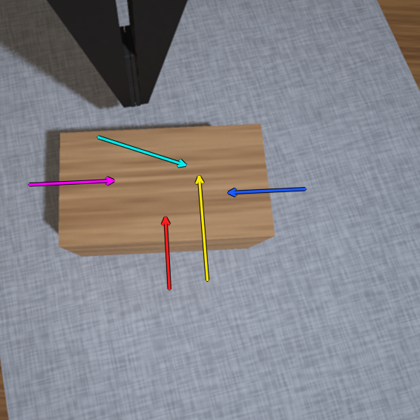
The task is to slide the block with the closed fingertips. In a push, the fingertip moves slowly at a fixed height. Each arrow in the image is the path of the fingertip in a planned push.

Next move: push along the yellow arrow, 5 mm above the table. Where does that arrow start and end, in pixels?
From (207, 280) to (199, 176)

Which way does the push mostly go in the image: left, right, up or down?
up

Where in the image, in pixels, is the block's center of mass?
(163, 196)

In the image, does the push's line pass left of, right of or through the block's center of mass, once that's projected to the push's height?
Right of it

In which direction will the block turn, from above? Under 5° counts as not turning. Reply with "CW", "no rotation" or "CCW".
CCW
